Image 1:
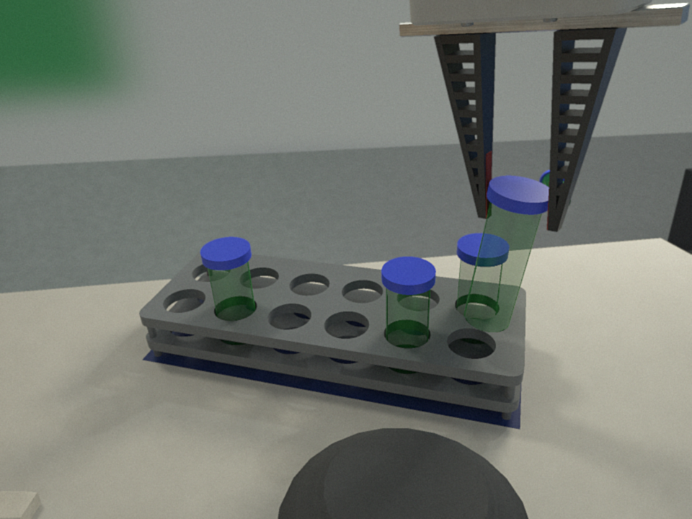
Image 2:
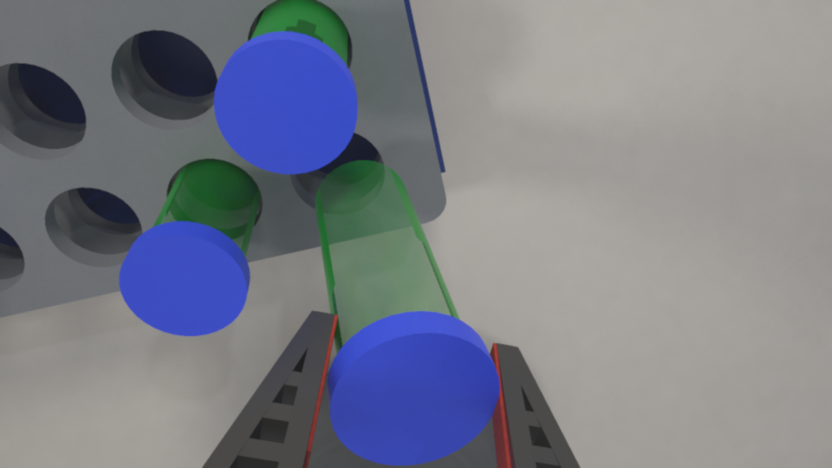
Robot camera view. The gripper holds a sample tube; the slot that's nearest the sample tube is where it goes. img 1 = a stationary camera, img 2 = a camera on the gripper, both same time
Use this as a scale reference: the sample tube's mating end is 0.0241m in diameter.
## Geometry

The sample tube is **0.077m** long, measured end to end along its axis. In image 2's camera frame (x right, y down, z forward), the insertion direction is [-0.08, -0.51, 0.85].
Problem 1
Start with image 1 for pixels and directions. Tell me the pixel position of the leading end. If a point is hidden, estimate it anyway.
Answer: (486, 319)
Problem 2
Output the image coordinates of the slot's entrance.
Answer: (471, 343)
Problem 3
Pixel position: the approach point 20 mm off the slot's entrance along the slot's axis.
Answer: (474, 313)
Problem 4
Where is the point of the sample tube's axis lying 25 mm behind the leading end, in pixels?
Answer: (496, 280)
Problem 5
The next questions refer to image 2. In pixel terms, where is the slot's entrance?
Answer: (337, 173)
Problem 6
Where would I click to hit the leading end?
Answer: (361, 201)
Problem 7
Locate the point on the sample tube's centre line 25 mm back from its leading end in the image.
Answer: (374, 249)
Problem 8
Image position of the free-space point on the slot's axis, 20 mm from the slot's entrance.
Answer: (336, 207)
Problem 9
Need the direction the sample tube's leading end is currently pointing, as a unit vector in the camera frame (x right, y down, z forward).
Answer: [-0.19, -0.48, 0.86]
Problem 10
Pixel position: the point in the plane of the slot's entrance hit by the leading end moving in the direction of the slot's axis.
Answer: (360, 171)
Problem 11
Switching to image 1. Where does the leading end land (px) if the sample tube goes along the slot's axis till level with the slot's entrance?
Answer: (483, 345)
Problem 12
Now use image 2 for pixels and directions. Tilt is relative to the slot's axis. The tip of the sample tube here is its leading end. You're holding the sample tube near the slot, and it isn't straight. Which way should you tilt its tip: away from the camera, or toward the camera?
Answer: toward
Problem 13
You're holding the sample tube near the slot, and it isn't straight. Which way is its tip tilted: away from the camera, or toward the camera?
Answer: away
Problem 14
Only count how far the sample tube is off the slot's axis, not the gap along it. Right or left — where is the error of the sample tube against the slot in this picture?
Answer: Right
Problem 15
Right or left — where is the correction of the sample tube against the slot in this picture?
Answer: Left
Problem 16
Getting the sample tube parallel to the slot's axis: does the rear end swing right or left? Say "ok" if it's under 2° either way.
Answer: Left
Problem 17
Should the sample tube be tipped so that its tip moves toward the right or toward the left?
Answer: Its tip should move toward the right.
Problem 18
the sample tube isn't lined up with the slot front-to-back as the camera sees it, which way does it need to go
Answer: back, away from the camera
